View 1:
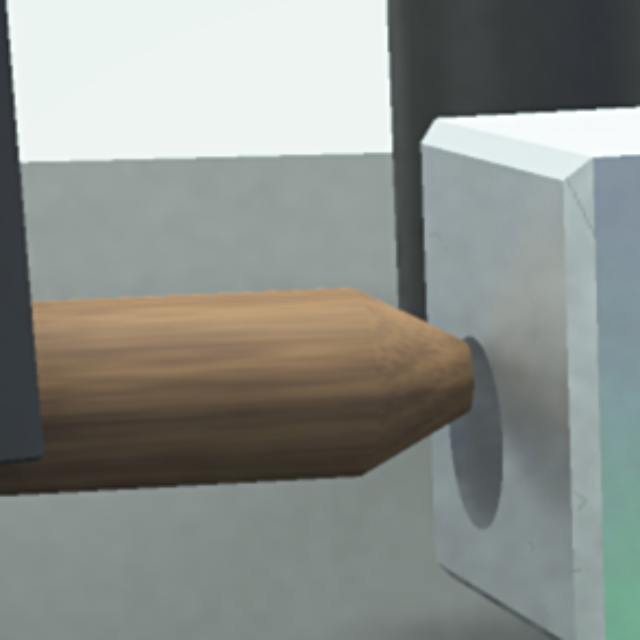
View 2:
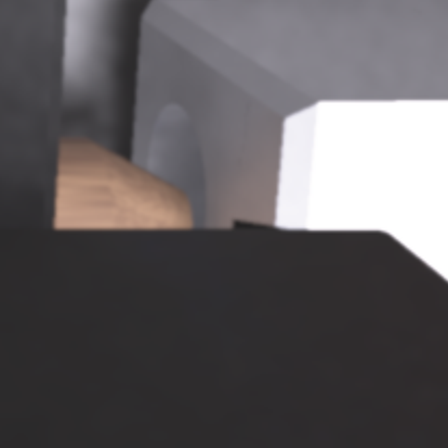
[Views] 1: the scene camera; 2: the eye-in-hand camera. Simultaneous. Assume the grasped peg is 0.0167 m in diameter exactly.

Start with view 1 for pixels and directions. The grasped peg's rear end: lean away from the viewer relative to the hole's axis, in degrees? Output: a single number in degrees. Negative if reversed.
+2

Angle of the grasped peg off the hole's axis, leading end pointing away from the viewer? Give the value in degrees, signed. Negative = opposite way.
-2

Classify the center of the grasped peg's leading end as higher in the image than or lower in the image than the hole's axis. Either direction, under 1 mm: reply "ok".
Higher

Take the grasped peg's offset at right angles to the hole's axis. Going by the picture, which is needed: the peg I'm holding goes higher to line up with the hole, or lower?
lower

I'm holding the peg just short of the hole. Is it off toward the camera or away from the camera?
It's off toward the camera.

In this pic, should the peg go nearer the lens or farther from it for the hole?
Farther

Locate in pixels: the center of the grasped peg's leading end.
(465, 376)

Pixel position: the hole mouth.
(475, 433)

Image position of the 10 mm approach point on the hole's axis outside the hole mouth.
(367, 441)

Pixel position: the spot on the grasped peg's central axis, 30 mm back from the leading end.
(131, 393)

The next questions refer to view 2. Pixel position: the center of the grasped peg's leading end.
(180, 220)

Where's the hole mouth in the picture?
(175, 186)

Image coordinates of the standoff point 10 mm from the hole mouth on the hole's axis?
(82, 187)

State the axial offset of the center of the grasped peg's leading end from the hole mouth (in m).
0.0013 m

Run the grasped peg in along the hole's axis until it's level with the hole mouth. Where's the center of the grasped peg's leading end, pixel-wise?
(192, 220)

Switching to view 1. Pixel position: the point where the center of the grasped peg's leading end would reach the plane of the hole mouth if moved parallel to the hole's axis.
(479, 375)

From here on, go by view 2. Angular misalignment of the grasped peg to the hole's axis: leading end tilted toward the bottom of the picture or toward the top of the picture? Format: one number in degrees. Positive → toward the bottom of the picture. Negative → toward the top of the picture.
+1

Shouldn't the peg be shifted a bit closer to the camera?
No
